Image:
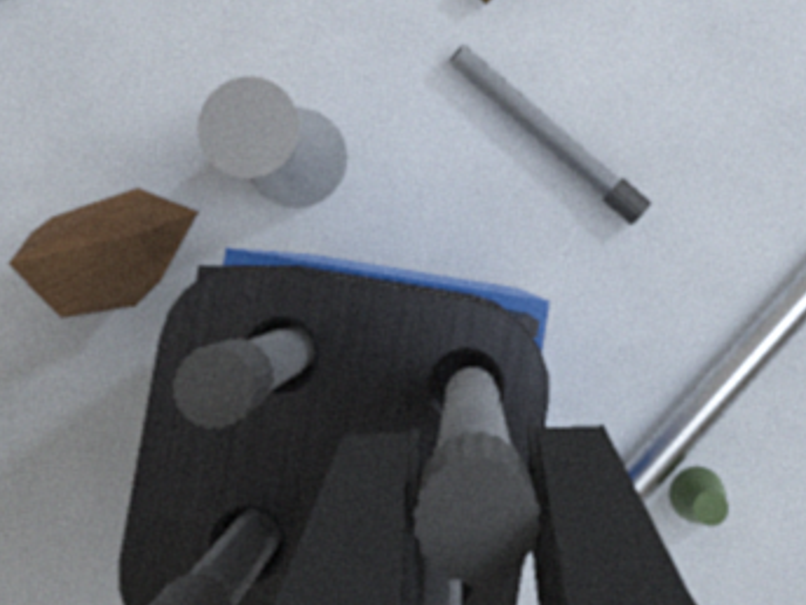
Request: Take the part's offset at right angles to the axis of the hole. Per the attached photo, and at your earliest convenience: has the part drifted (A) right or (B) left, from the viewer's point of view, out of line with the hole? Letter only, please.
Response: A

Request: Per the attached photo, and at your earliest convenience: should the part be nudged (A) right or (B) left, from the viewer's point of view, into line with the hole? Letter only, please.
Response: B

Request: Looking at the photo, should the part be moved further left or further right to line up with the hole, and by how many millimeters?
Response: Further left, 0.9 mm
